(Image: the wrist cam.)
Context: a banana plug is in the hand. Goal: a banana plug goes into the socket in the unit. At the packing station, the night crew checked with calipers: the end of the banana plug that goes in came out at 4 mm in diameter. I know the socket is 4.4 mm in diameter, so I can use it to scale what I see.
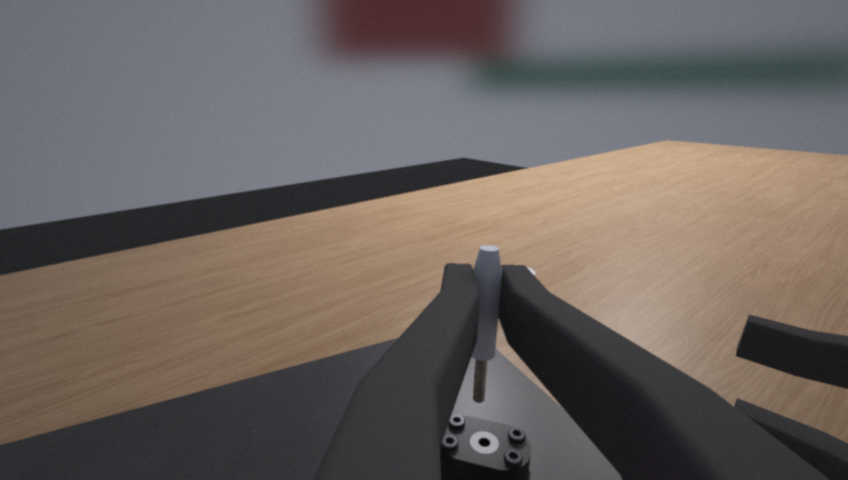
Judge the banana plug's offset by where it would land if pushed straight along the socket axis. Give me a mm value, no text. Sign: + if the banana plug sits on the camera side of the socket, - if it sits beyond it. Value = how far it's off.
2
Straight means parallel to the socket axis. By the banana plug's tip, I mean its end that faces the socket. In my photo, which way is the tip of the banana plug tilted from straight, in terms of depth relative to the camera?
Toward the camera
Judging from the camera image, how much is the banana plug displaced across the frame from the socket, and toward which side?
3 mm toward the left
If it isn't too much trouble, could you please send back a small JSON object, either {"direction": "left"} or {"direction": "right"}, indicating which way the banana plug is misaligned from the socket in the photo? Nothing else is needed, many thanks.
{"direction": "left"}
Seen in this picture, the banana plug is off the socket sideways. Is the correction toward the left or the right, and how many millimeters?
Toward the right, 3 mm
